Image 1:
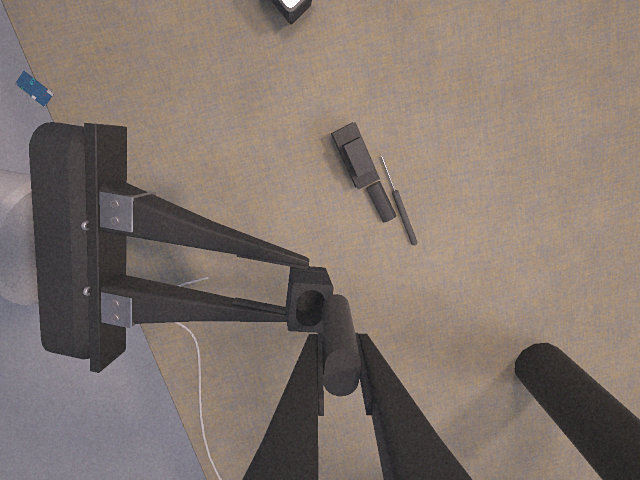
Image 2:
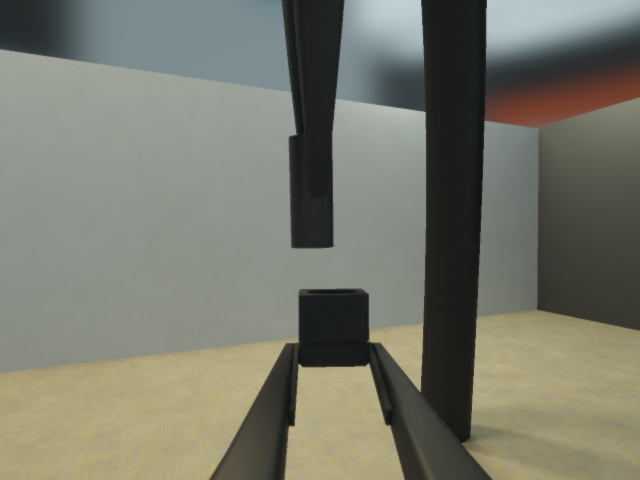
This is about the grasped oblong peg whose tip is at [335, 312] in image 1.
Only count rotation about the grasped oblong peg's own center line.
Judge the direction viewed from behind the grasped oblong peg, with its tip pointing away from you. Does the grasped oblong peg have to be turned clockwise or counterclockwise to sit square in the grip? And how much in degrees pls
6° counterclockwise
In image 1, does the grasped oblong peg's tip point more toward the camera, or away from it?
away
